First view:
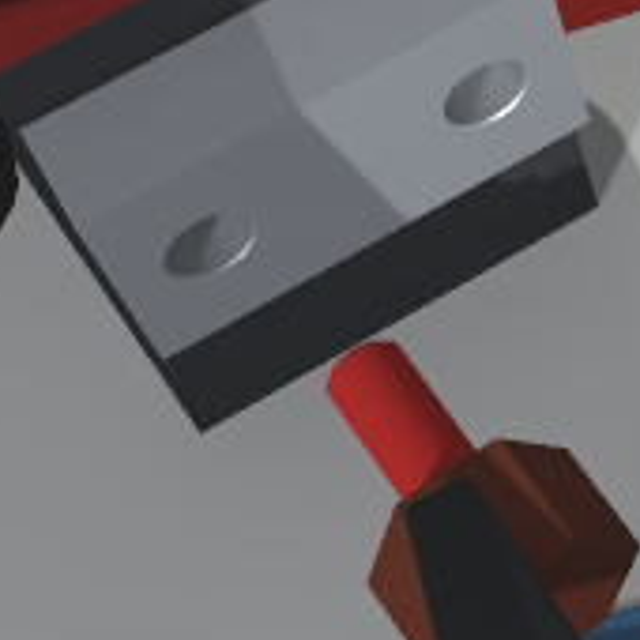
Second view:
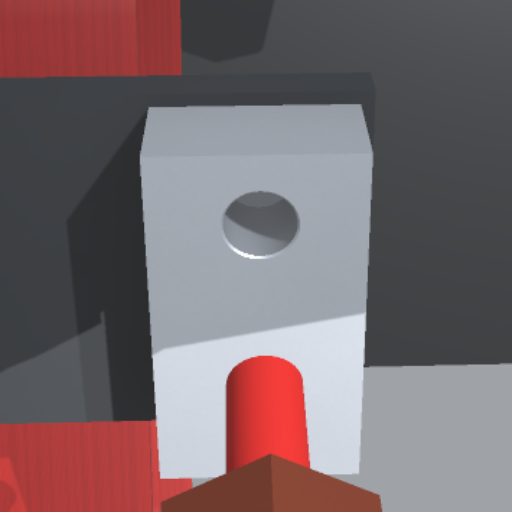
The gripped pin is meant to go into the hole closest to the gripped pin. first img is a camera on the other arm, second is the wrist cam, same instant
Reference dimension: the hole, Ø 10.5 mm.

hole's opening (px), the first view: (210, 246)
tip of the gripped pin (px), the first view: (360, 366)
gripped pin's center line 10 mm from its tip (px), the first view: (407, 431)
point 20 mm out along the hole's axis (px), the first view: (289, 377)
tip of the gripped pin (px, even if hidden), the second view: (264, 380)
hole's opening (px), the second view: (260, 225)
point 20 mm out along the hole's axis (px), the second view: (263, 316)
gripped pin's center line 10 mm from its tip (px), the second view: (267, 445)
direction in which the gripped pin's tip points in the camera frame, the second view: [-0.04, -0.47, 0.88]
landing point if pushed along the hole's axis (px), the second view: (260, 268)
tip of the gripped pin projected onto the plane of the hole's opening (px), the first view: (267, 215)
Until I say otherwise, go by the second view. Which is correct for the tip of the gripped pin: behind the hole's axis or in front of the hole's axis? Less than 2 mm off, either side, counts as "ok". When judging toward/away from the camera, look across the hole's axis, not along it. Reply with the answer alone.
behind
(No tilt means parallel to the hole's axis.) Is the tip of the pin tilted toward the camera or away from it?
toward
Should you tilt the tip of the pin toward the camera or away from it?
away
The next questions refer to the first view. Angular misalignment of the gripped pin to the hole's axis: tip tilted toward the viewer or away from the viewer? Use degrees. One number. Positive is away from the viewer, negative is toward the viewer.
0
